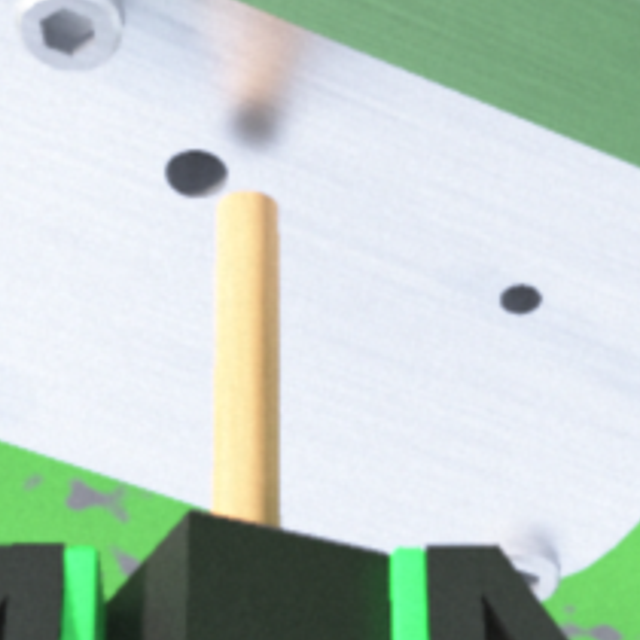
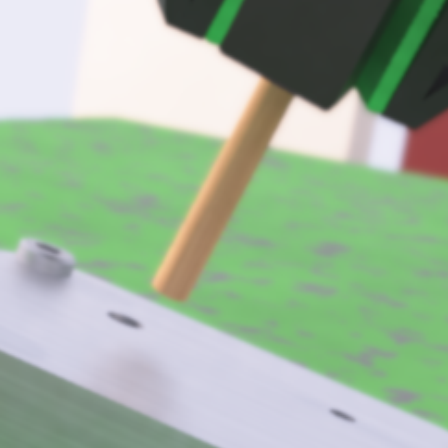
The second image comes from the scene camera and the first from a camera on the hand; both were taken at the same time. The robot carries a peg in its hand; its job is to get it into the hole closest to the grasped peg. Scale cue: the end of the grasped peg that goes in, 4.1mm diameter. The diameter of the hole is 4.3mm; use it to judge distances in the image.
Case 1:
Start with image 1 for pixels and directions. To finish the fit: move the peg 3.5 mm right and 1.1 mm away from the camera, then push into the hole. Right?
No. That move goes the wrong way. Swing the peg's back end 3 degrees left and 11 degrees toward the camera, pivoting on its tip. Move the peg 3.5 mm left and 1.1 mm away from the camera. Then guide it straight in.
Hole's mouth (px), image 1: x=196, y=174
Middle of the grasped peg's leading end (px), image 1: x=247, y=209
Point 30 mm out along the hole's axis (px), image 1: x=162, y=522
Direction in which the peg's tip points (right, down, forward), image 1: [-0.01, -0.86, 0.52]
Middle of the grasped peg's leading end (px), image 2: x=170, y=291
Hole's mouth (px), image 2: x=125, y=320
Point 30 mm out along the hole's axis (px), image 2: x=231, y=53
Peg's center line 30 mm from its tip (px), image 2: x=301, y=42
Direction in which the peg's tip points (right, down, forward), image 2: [-0.42, 0.81, 0.40]
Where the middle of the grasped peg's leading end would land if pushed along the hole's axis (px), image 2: x=155, y=328
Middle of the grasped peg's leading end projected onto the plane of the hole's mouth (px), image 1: x=251, y=166
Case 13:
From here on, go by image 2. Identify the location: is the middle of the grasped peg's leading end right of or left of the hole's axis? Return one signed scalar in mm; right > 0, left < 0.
3.2
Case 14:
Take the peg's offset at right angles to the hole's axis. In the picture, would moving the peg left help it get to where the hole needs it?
Yes
